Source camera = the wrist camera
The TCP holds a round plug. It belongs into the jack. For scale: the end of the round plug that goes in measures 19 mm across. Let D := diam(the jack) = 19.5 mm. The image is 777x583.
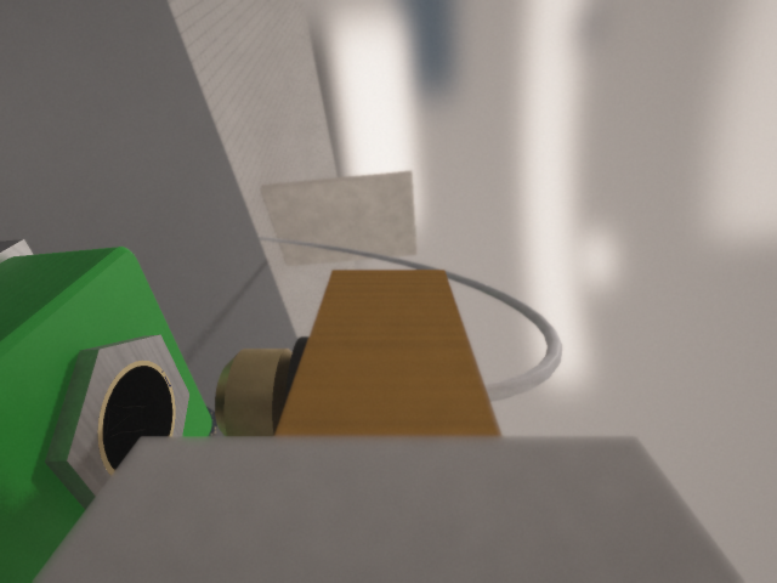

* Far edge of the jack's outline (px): (172, 416)
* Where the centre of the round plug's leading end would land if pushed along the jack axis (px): (163, 401)
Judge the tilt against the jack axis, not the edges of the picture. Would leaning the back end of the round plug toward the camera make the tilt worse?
No
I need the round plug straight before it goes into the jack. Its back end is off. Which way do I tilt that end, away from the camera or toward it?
Toward the camera.
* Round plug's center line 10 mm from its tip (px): (279, 397)
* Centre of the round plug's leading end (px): (228, 397)
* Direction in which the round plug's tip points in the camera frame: [-1.00, 0.00, 0.00]
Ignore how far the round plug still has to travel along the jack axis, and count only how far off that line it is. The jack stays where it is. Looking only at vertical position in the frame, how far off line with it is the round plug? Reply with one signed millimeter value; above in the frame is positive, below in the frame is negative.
+3.0 mm
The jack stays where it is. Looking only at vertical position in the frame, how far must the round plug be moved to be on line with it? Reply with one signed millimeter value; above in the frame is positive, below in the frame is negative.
-3.0 mm
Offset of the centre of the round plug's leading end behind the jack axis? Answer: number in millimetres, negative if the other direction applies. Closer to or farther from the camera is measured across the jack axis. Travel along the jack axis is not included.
6.4
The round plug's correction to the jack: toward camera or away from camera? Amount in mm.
Toward camera, 6.4 mm.
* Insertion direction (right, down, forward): [-1.00, 0.08, 0.05]
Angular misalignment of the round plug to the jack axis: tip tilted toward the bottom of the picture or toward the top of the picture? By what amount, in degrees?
4° up
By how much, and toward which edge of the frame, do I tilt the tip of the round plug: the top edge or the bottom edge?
4° toward the bottom edge
